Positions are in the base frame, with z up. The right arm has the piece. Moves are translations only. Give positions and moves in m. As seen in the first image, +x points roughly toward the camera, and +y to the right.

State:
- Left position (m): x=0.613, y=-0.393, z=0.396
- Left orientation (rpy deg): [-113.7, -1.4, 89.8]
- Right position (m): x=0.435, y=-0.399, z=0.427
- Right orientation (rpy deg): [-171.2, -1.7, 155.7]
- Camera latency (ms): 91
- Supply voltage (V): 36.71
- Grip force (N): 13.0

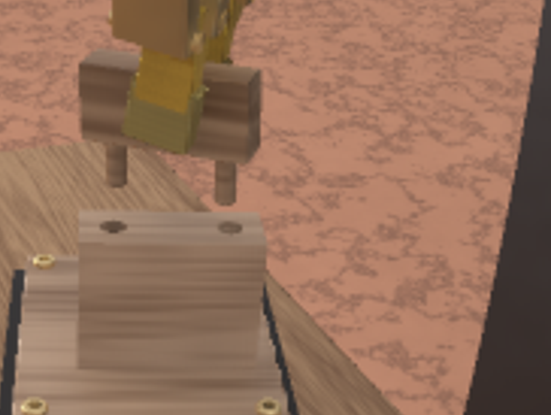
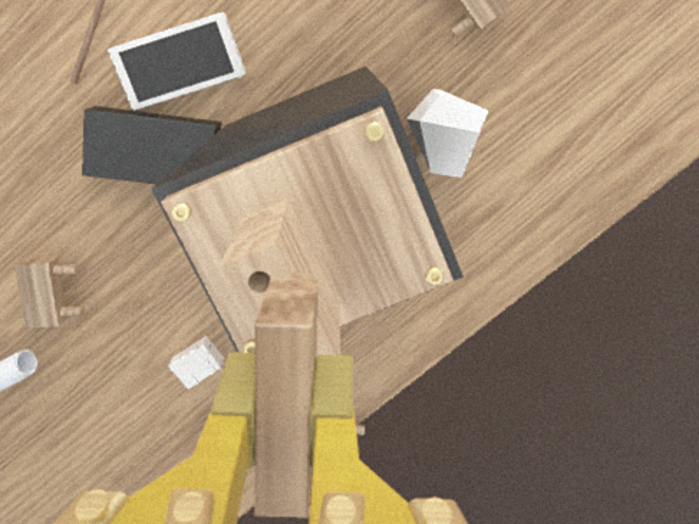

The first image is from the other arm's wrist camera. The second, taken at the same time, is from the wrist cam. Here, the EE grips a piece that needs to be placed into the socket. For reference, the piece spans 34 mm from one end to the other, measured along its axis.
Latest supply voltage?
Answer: 36.71 V
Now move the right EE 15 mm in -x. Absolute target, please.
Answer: x=0.420, y=-0.399, z=0.427
